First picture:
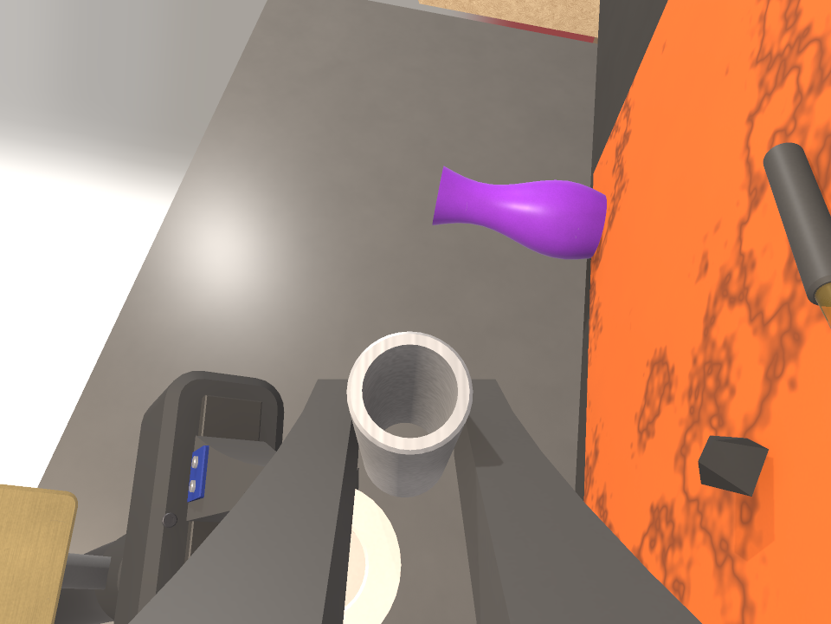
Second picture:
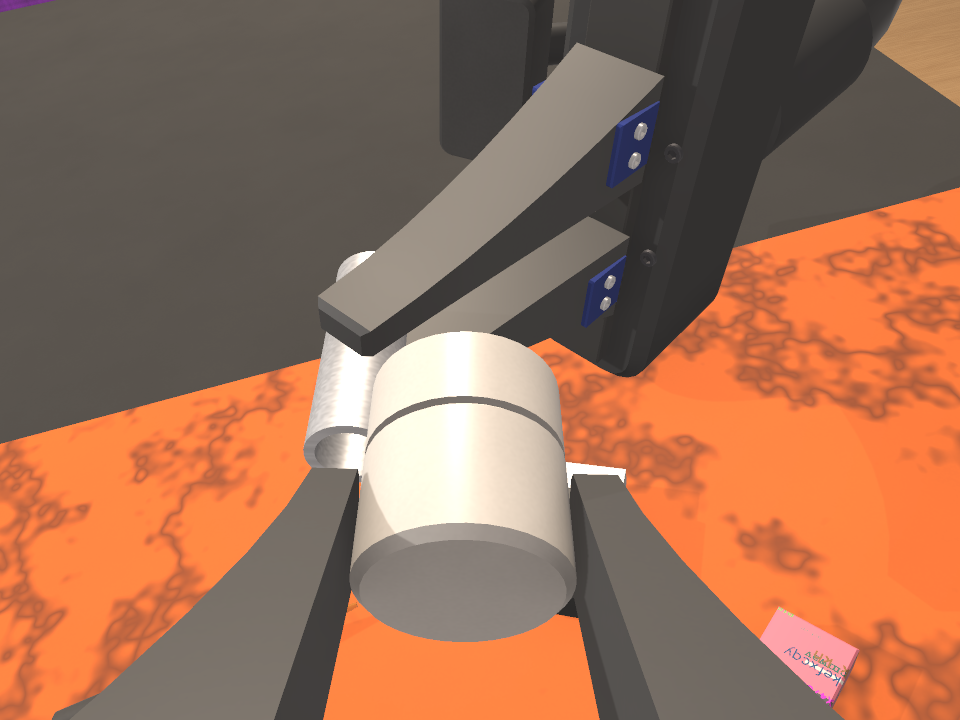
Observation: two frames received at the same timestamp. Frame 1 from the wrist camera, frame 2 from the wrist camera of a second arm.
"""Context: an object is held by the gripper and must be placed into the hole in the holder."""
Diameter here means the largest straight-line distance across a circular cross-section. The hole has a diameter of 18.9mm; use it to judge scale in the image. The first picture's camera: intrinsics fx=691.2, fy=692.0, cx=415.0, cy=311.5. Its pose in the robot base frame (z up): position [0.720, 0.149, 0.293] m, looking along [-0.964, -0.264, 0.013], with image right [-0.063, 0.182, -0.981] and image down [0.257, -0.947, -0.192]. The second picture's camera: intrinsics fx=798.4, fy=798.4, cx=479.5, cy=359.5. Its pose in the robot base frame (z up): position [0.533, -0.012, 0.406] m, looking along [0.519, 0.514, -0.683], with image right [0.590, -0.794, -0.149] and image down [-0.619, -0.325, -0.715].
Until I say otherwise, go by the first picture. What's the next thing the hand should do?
Shift the object 17 mm left and 22 mm down in the image. Then push it straight in.
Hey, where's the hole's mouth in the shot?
(317, 565)
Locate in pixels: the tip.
(404, 454)
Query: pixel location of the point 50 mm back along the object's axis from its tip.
(409, 395)
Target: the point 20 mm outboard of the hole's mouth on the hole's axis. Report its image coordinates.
(305, 563)
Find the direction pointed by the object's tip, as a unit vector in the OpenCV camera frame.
[-0.03, 0.36, 0.93]
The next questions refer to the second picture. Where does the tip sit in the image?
(349, 455)
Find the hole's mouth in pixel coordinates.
(466, 398)
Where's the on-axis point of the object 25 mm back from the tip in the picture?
(362, 362)
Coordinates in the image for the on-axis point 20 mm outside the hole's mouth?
(467, 322)
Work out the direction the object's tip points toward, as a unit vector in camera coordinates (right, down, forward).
[0.00, 0.71, -0.70]
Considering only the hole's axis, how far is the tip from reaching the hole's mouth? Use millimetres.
0 mm
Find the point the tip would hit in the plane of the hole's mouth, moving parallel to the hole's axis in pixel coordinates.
(349, 455)
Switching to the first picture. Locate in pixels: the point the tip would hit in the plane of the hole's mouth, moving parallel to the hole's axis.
(404, 454)
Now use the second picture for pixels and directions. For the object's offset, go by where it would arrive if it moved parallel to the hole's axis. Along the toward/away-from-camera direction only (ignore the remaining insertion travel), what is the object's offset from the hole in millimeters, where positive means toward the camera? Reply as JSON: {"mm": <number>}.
{"mm": -19}
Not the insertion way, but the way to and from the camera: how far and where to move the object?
19 mm closer to the camera
